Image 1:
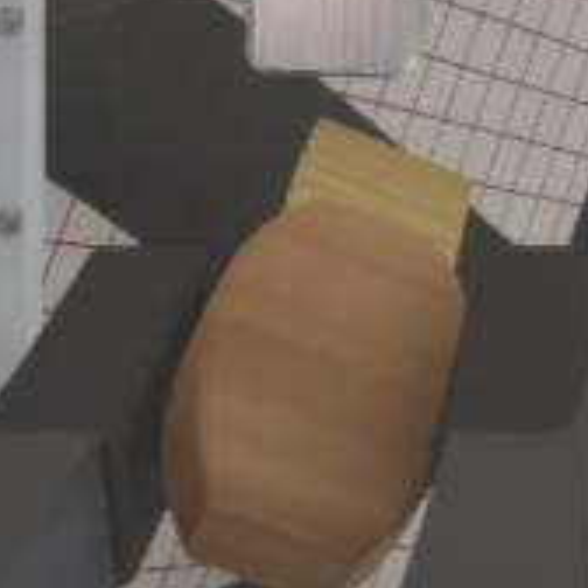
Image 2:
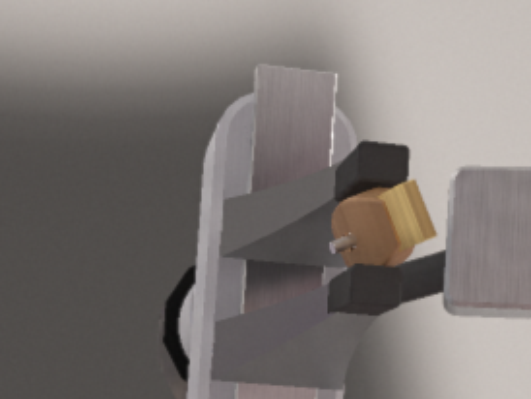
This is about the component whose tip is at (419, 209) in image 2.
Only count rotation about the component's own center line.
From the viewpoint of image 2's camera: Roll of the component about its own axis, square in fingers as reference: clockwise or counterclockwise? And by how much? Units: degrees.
counterclockwise, 27 deg
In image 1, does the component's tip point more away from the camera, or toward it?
away
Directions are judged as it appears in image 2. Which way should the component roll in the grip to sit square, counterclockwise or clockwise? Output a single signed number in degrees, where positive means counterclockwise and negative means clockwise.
-27
